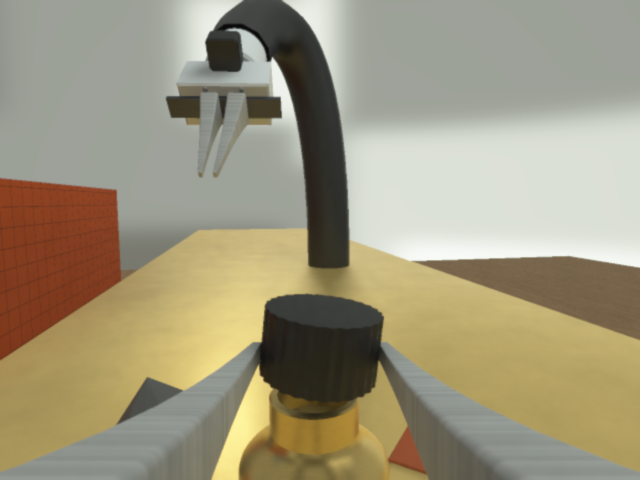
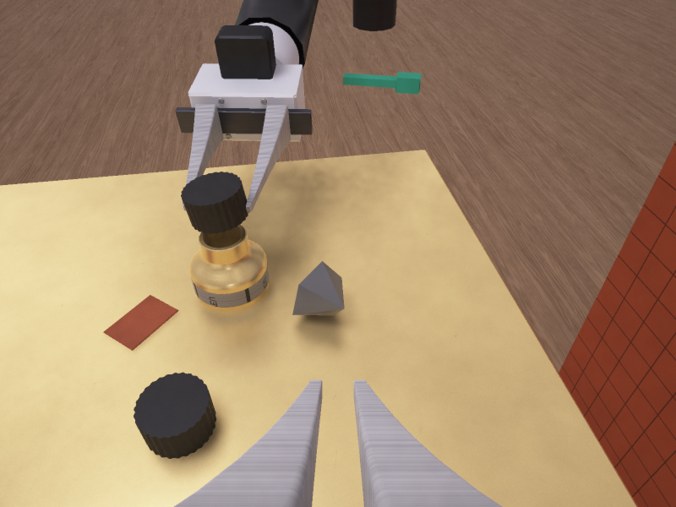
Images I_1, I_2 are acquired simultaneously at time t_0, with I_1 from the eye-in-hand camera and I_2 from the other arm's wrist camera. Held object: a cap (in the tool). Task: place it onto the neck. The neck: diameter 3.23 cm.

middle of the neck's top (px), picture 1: [314, 393]
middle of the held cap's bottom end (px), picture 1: [317, 372]
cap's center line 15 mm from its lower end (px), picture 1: [322, 329]
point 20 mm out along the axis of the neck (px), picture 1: [314, 339]
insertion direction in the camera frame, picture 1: [0.00, 1.00, 0.10]
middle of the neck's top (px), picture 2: [222, 235]
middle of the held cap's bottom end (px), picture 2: [220, 215]
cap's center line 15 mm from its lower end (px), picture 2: [214, 197]
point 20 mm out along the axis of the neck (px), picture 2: [217, 211]
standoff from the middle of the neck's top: 0.011 m
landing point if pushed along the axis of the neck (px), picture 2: [223, 228]
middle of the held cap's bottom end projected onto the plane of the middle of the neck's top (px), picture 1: [317, 403]
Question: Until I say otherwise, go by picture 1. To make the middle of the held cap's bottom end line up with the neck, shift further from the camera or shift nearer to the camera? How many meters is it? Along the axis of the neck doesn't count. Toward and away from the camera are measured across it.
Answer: 0.007 m further
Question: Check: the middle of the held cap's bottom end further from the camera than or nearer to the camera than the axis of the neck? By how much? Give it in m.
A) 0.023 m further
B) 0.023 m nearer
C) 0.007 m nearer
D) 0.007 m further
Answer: C
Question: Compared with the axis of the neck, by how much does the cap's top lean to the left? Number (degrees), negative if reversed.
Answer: -5.9
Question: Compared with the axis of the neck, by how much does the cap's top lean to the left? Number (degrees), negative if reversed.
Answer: -5.9
